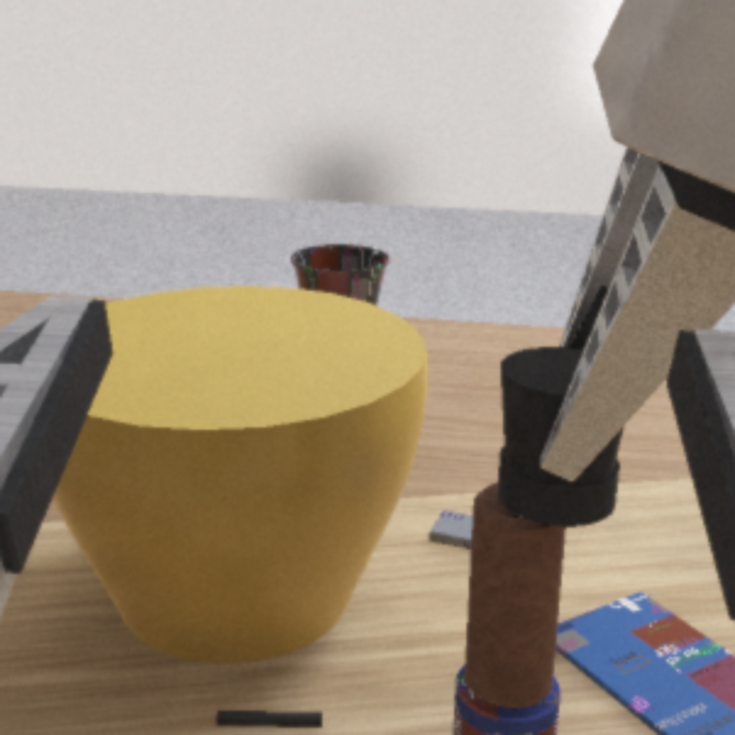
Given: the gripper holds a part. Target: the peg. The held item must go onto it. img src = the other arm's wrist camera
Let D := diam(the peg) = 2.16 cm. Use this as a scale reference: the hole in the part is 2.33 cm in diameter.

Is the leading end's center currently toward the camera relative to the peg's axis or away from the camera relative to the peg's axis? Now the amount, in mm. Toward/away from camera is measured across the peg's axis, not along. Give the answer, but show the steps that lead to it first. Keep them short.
Leading end at (555, 498), peg at (520, 498)
Gap along the axis ≈ 1.2 mm
Pushed straight on, it lands at (555, 502)
Its miss has a component of 0.4 px toward the camera
Scale that way ≈ 2.1 px/mm
Offset = 0.4 / 2.1 = 0.2 mm
Answer: Toward, 0.2 mm
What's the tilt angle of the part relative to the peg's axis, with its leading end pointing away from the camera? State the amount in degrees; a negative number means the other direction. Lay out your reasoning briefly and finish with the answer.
If it were straight, the part would be seen about 62° from end-on
It's seen about 62° from end-on
Its tail end leans 62 - 62 = 0°
Answer: 0
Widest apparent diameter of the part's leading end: 119 px
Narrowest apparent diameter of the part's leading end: 55 px
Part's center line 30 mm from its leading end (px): (566, 375)
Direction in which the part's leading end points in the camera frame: [-0.02, 0.95, 0.32]
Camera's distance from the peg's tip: 24.9 cm
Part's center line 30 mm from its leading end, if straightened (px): (565, 376)
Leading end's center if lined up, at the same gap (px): (520, 494)
